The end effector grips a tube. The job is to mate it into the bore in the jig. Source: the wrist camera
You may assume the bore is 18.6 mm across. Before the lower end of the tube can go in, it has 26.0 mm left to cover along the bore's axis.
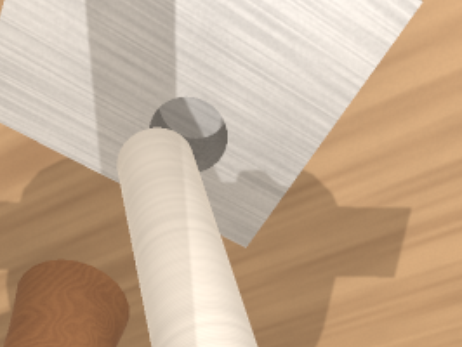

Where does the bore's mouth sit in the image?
(188, 136)

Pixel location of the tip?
(155, 164)

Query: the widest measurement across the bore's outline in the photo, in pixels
80 px

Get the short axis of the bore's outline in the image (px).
74 px

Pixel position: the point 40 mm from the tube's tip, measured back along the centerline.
(191, 300)

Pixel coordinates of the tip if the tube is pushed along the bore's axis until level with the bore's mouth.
(169, 108)

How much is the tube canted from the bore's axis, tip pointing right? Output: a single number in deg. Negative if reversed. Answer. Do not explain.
-15.5

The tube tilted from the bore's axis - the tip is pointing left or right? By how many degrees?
left, 15.5 degrees

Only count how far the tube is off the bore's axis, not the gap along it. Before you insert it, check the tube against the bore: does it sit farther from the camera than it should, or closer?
Closer

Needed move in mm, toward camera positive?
-5.3 mm
